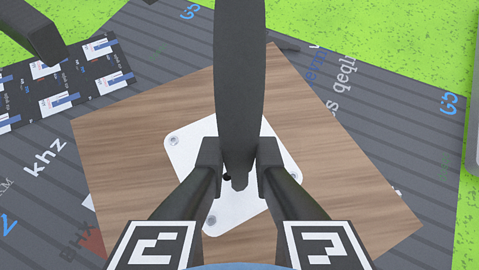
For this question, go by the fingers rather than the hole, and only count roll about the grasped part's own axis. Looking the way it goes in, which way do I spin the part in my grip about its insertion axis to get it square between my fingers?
Clockwise
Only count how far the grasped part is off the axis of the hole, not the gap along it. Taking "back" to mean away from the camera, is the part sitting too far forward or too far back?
too far forward
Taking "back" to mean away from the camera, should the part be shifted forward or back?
back
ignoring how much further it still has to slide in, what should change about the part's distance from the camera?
make it farther
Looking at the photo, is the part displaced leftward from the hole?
No
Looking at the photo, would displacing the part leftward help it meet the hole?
Yes
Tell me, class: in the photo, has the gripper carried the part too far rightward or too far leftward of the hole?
It has carried it too far rightward.
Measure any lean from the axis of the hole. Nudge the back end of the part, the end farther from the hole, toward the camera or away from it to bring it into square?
Toward the camera
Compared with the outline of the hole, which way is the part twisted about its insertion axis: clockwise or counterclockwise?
It's twisted clockwise.
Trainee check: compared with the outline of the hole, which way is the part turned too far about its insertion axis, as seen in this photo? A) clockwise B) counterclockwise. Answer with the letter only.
A
